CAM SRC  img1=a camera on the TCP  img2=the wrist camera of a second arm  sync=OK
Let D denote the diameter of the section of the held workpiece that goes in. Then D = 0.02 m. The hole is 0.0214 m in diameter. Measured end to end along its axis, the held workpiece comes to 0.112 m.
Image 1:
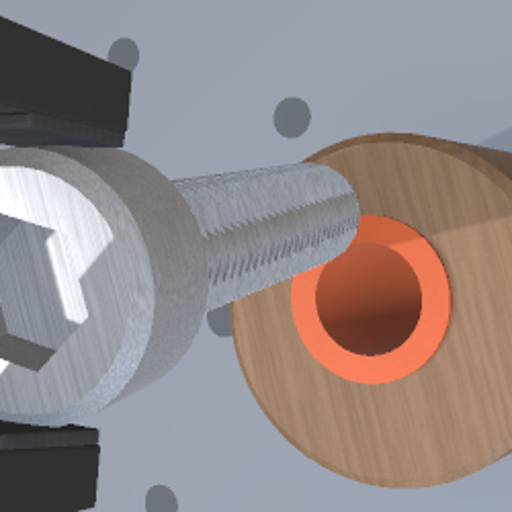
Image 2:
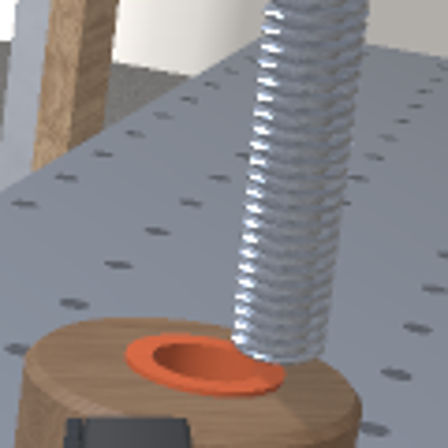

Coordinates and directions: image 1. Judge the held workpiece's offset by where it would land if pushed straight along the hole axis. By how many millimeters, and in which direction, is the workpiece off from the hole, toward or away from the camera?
10 mm away from the camera

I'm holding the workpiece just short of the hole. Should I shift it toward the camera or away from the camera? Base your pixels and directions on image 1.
I should shift it toward the camera.

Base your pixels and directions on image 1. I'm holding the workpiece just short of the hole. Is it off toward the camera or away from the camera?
It's off away from the camera.

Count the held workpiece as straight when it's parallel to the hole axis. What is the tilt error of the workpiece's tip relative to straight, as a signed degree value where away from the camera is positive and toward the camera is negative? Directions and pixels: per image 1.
+8°

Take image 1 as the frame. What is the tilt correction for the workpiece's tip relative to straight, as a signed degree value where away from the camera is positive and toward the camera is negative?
-8°

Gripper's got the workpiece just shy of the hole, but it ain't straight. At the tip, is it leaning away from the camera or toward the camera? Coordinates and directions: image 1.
Away

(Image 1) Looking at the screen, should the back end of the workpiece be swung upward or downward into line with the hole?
upward

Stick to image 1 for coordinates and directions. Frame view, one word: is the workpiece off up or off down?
up

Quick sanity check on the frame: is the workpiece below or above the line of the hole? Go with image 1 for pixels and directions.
Above

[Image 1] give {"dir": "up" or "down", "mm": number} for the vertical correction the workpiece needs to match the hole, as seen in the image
{"dir": "down", "mm": 17}
